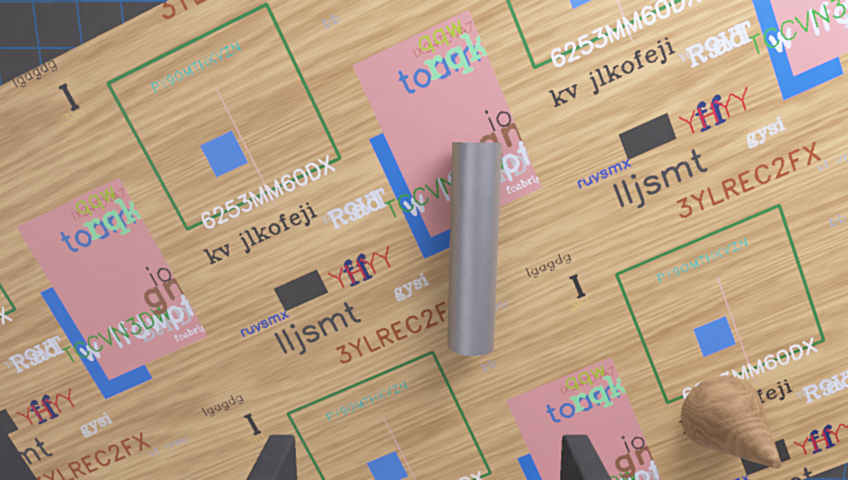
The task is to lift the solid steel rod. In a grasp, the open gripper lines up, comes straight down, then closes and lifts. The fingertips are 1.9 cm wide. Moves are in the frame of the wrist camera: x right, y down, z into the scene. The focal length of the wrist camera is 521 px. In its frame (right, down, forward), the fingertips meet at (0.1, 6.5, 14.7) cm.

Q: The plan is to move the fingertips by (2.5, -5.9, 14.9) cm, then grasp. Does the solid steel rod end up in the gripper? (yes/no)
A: no

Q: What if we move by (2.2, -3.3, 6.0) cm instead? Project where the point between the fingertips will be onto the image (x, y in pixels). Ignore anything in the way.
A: (481, 319)

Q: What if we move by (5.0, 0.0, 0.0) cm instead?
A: (606, 469)

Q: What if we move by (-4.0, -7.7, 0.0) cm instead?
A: (287, 197)
